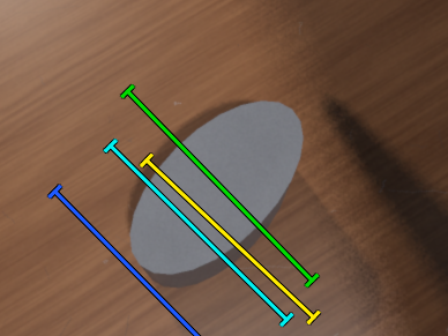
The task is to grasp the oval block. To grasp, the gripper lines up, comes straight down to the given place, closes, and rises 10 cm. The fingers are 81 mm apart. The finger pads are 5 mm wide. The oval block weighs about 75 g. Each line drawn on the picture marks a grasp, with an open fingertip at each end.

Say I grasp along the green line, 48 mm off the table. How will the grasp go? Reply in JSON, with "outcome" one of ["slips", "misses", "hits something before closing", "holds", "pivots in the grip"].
{"outcome": "misses"}
